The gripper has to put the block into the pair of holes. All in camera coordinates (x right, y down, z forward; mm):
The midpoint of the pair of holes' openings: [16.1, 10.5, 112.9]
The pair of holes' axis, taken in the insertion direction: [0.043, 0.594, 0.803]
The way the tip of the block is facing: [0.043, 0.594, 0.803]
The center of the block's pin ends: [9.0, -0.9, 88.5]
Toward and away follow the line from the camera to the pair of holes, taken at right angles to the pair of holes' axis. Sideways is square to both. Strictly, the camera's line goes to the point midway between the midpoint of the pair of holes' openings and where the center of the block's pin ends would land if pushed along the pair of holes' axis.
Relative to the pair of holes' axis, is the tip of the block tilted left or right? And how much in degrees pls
0°

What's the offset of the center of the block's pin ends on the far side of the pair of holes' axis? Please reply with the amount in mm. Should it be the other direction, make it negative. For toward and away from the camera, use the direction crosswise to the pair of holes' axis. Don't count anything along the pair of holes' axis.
-6.2

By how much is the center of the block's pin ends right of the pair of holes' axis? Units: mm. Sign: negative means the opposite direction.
-5.1
